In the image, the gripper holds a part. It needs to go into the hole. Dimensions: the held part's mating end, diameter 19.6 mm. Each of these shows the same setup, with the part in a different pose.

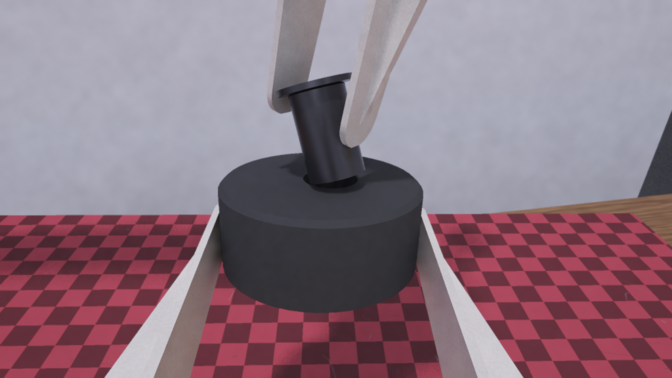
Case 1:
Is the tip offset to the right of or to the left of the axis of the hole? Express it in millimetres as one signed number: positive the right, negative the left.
2.4
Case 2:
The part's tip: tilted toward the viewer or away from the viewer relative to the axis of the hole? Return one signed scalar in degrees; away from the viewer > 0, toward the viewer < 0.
-10

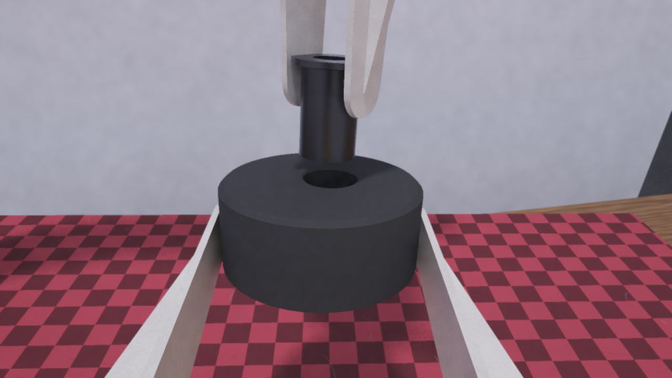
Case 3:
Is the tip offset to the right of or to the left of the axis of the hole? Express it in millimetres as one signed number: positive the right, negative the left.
-1.5
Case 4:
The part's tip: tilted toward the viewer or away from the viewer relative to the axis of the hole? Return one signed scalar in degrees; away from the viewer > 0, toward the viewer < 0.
1

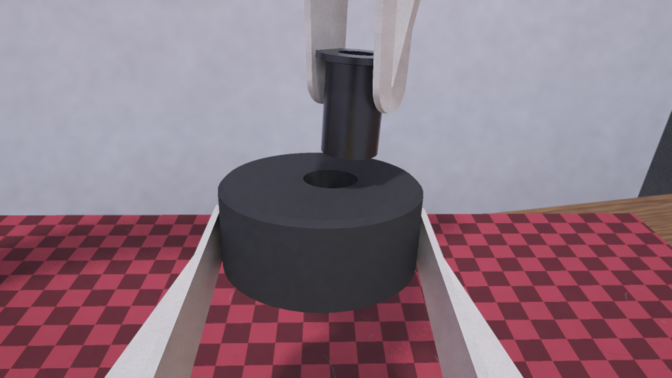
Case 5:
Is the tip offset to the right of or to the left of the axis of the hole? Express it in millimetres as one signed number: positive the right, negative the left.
6.3
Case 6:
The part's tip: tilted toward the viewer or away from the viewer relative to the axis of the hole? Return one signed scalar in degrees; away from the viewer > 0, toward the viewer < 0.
2

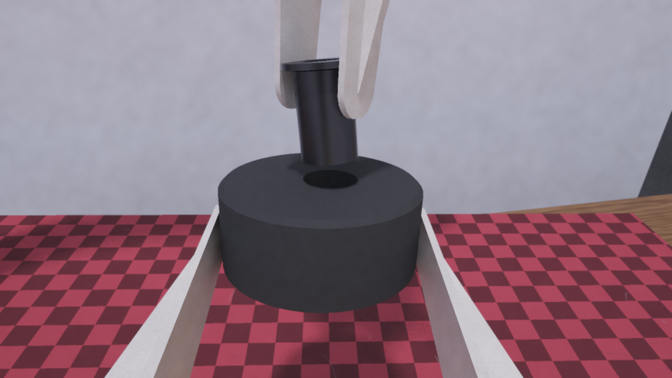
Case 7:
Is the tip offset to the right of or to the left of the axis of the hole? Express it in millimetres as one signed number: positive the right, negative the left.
-0.4
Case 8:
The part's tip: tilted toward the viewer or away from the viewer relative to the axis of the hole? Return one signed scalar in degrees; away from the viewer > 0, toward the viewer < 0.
-2
